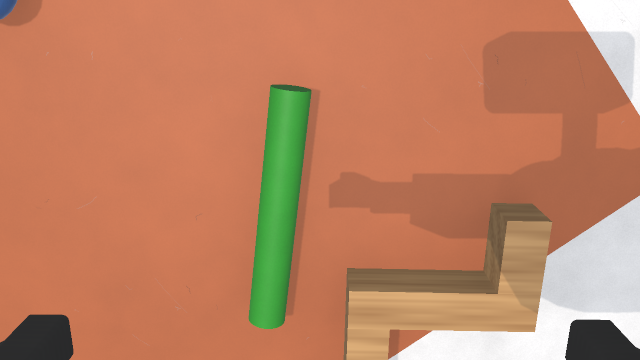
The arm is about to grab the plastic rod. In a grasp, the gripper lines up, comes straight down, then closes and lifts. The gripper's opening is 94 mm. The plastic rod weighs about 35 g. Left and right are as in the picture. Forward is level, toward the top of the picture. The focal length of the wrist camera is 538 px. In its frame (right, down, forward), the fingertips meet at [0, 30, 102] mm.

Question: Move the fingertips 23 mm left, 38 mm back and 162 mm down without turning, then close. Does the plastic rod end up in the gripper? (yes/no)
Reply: no
